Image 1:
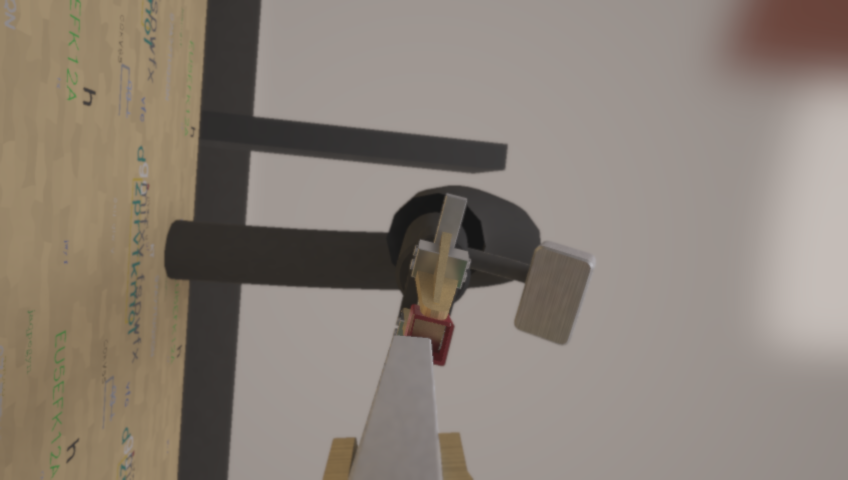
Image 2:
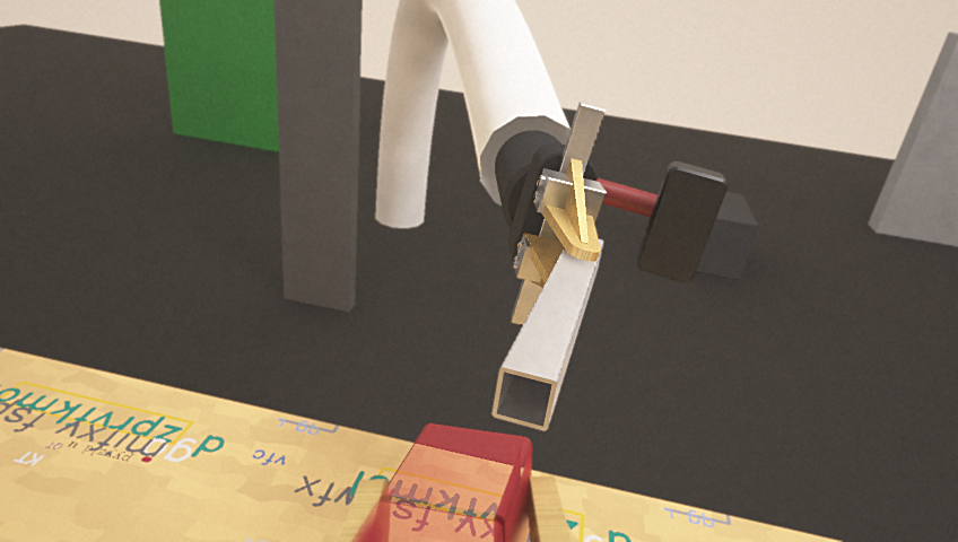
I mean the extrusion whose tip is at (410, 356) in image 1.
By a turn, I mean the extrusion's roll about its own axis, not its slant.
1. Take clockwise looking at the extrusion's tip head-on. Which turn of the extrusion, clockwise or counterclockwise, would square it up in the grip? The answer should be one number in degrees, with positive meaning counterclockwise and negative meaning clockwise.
-7
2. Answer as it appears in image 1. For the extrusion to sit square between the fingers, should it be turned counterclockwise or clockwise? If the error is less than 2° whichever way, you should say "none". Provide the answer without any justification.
counterclockwise
